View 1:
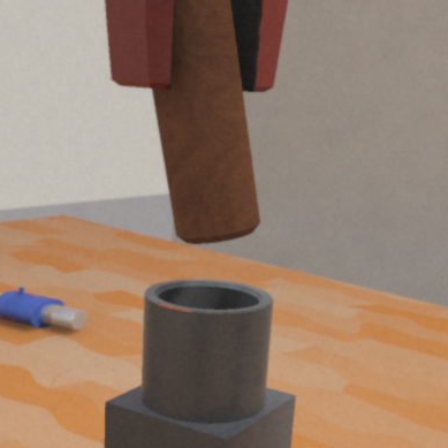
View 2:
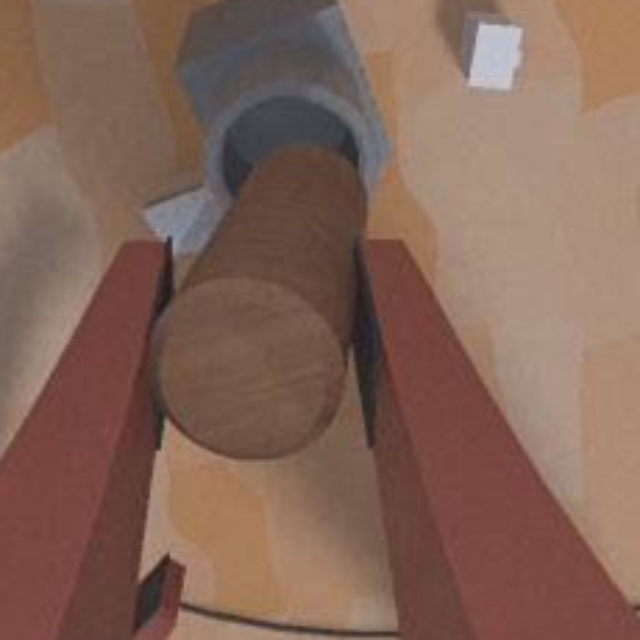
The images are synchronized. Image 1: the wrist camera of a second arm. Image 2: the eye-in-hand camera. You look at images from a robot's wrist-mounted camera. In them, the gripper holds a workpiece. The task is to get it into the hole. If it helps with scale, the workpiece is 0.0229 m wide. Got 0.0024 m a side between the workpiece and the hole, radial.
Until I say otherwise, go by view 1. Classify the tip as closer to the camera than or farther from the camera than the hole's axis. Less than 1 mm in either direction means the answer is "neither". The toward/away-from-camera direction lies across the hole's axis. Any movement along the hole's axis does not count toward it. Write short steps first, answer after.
View 1: tip at [219, 235], hole at [208, 294]
View 2: tip at [306, 201], hole at [290, 166]
Let g be the gap along the axis, d the offset away from view 1's camera, and s the offset to the right in view 1
s ≈ 1.8 mm
In view 1 it looks 16.0 mm out along the axis: 0.97 g + 0.25 d = 16.0
In view 2 it looks 6.5 mm out along the axis: 0.4 g - 0.68 d + 0.62 s = 6.5
Solving: g = 16.1 mm, d = 1.6 mm
Final answer: Farther
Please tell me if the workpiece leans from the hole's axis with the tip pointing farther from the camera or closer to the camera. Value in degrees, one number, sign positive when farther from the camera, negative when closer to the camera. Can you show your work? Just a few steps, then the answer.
If it were straight, the workpiece would be seen about 79° from end-on
It's seen about 80° from end-on
Its tail end leans 80 - 79 = 1° farther from the camera, so its tip points closer to the camera
Final answer: -1
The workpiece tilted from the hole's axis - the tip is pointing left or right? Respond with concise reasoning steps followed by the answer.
Tip at [219, 235]
50 mm back along its center line: [189, 40]
If it were straight, that would be at [231, 38]
The difference has a component of 41.2 px left
At about 3.98 px/mm, that's 41.2 / 3.98 = 10.4 mm
Its tail end leans asin(10.4 / 50) = 12° that way, so its tip points right
Final answer: Right
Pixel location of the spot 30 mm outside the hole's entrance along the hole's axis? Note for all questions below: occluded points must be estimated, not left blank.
[215, 184]
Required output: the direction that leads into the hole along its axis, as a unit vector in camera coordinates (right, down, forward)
[-0.05, 0.95, 0.31]
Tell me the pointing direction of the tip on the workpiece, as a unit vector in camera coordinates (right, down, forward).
[0.16, 0.94, 0.29]
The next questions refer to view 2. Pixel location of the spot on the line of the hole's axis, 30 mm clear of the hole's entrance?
[296, 237]
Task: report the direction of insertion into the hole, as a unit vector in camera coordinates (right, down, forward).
[0.00, -0.37, 0.93]
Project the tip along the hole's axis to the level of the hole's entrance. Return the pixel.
[302, 166]
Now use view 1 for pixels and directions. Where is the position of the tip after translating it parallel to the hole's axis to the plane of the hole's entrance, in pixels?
[215, 293]
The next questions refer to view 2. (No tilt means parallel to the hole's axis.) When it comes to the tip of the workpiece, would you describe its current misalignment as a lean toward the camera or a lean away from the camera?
Away
